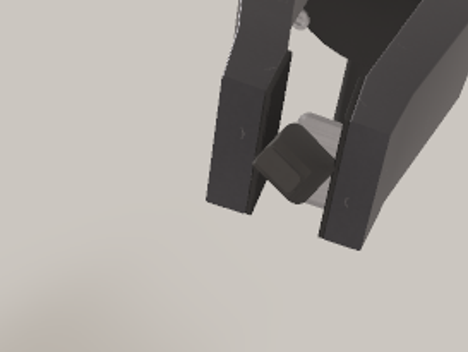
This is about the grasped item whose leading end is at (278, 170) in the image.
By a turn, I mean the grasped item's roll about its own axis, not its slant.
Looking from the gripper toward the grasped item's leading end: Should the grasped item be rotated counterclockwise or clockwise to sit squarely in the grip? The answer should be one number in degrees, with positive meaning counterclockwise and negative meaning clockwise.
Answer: -29
